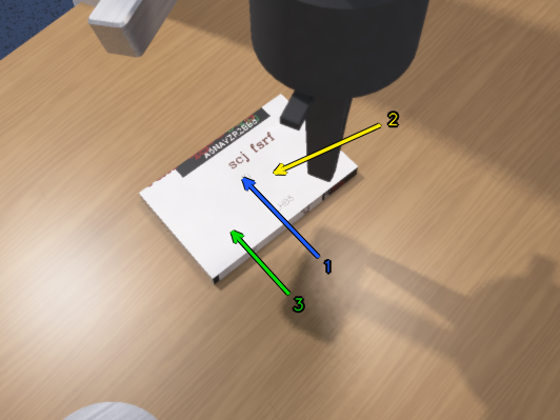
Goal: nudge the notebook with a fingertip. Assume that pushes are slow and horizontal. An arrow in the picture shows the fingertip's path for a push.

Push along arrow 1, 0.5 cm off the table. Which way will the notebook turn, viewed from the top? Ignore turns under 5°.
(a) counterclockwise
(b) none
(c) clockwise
b
